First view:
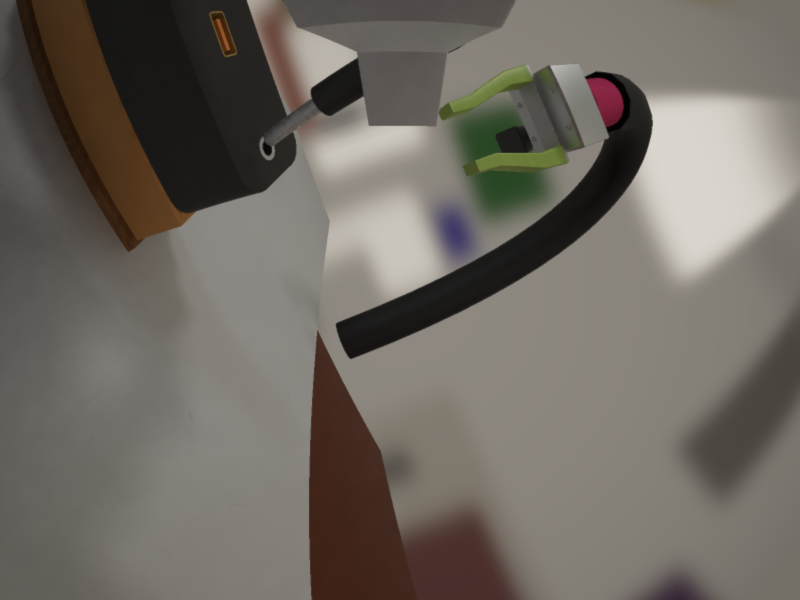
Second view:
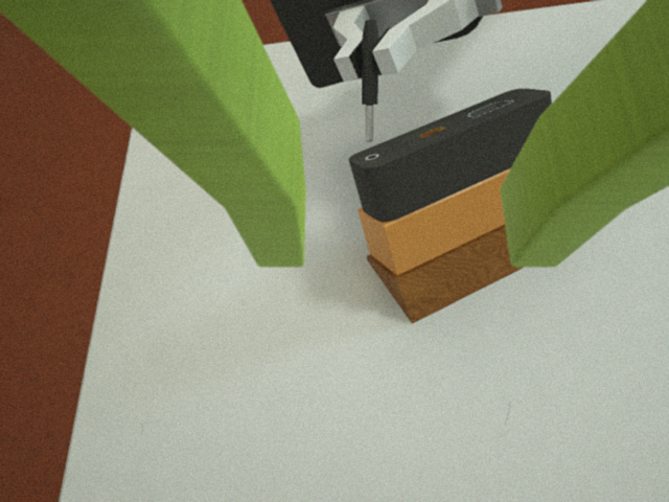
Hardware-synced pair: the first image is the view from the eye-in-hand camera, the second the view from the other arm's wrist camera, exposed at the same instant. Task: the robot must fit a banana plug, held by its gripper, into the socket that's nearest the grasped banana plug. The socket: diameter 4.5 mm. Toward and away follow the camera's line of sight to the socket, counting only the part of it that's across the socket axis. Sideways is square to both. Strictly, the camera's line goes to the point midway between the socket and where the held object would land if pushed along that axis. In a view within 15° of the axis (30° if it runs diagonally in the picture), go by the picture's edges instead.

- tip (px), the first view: [267, 140]
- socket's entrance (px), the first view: [267, 148]
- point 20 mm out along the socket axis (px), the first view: [332, 129]
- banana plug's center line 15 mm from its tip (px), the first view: [312, 107]
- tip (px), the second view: [369, 141]
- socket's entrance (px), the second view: [372, 157]
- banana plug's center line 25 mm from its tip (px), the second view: [369, 89]
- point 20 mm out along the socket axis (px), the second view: [361, 117]
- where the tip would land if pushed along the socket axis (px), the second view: [372, 152]
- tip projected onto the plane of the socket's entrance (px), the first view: [250, 146]

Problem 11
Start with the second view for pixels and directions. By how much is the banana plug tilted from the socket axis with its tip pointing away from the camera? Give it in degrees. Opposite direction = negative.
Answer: -7

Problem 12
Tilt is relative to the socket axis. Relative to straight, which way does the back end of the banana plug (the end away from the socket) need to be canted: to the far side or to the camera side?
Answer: Camera side

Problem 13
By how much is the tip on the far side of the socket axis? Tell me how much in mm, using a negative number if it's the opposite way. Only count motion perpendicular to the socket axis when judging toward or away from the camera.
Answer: 7.5

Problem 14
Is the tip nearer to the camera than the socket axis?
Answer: no

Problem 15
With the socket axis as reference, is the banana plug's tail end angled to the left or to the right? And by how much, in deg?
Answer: 15° right

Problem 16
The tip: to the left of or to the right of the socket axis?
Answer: right
